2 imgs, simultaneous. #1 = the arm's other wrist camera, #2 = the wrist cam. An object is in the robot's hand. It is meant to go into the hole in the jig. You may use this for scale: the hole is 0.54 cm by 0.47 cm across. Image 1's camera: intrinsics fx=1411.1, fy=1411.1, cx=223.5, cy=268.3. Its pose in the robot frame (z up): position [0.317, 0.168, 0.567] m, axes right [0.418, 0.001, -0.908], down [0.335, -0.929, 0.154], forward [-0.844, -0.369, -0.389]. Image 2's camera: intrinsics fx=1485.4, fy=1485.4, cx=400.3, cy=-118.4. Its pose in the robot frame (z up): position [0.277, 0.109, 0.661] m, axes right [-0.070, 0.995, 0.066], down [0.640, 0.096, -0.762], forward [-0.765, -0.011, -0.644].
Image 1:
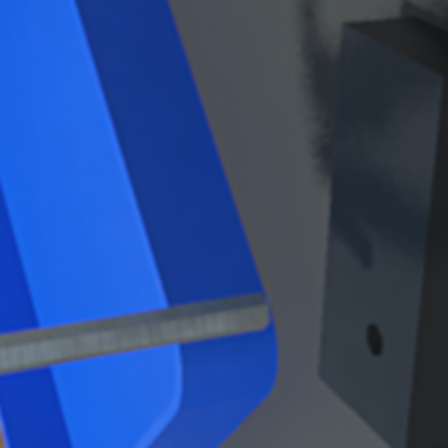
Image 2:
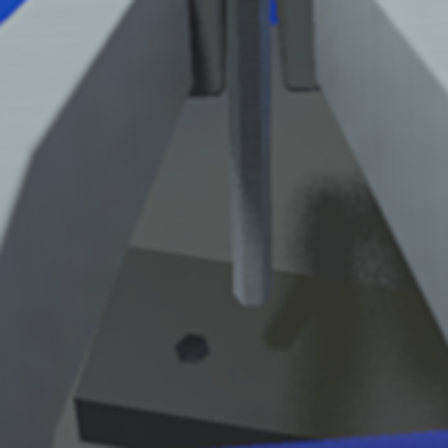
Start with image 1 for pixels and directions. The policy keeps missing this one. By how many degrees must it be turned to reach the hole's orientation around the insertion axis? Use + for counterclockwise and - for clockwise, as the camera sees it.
-14°

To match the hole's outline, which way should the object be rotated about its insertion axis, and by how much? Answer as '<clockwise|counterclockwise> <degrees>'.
clockwise 14

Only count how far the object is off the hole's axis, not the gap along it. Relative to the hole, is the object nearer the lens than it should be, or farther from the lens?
Nearer

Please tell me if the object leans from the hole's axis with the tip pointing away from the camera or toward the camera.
Toward

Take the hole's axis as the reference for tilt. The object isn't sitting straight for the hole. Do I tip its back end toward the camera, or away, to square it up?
Toward

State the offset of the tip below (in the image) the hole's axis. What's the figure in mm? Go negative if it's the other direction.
-6.9
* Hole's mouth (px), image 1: (374, 339)
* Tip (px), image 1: (264, 310)
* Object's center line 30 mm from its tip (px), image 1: (45, 346)
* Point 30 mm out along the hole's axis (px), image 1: (182, 378)
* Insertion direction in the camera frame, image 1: [0.91, -0.15, 0.39]
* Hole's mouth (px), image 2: (192, 348)
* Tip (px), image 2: (253, 293)
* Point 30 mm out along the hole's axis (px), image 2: (187, 220)
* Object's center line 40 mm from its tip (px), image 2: (249, 70)
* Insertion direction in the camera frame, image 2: [-0.07, 0.76, 0.64]
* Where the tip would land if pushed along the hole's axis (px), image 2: (252, 371)
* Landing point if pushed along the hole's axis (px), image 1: (386, 287)

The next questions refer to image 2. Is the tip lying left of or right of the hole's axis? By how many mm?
Right, 8.5 mm

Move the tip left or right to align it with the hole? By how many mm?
Left, 8.5 mm
